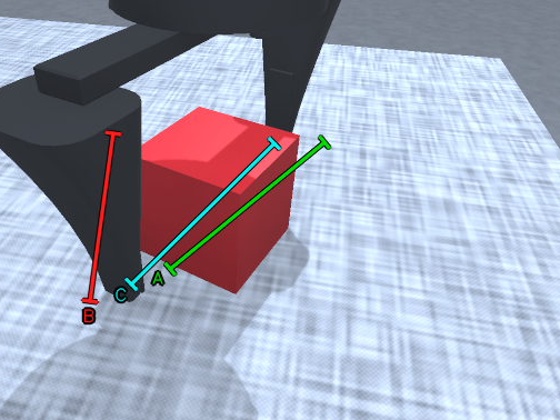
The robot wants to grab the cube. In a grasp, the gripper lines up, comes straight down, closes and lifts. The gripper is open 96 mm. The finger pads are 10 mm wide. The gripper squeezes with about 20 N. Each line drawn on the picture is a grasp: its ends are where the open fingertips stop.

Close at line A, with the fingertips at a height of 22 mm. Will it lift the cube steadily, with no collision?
Yes.
